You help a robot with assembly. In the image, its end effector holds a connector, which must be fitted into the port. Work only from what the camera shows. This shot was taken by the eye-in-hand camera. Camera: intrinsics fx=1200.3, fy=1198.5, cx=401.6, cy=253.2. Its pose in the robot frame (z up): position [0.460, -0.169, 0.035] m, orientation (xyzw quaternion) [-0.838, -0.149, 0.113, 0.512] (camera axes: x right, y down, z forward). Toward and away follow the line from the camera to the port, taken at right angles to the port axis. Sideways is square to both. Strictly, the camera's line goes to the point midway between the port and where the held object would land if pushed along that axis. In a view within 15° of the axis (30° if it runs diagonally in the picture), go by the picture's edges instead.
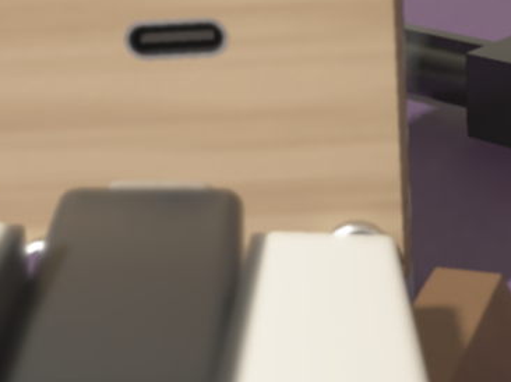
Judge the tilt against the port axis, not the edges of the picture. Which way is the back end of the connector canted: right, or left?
It's canted right.

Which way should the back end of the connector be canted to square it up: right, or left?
It should be canted left.

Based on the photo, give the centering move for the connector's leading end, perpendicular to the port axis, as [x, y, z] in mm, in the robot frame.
[-0.8, -0.3, 5.8]

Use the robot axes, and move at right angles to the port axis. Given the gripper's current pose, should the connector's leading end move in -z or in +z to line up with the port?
+z

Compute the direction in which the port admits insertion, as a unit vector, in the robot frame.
[-0.41, 0.91, 0.00]

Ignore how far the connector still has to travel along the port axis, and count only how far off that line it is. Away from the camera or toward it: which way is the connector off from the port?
away

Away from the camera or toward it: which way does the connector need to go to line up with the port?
toward

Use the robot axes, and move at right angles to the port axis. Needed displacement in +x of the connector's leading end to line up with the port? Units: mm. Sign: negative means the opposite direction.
-1

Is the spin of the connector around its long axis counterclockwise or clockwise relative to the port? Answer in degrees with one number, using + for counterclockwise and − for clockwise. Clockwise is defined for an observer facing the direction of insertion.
-5

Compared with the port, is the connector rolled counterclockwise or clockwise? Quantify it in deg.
clockwise, 5 deg

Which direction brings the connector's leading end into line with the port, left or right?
left
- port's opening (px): [176, 39]
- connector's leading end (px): [161, 194]
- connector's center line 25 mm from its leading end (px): [128, 368]
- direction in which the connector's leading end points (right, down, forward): [-0.10, -0.45, 0.88]
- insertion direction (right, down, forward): [-0.05, -0.45, 0.89]
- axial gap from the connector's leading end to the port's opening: 22 mm
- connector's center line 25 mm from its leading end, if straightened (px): [104, 365]
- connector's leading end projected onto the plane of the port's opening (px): [192, 98]
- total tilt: 3 deg
